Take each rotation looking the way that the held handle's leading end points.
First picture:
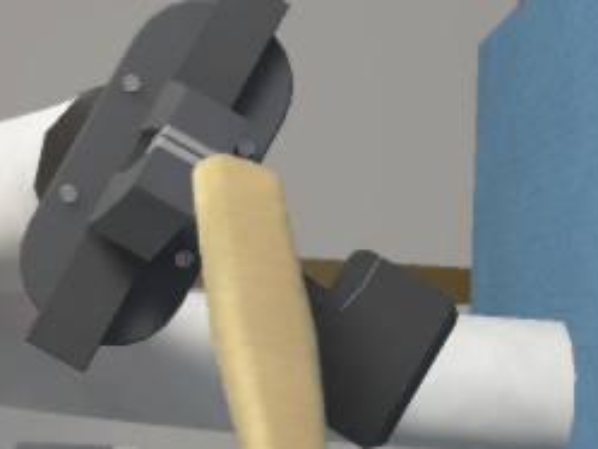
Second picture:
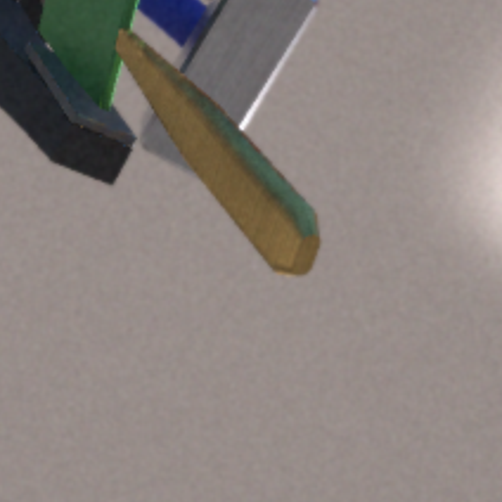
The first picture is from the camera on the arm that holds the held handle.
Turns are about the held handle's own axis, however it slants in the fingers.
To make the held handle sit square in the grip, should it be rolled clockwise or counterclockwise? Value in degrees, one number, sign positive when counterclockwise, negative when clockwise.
+16
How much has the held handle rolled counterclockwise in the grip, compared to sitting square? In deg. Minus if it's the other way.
-16
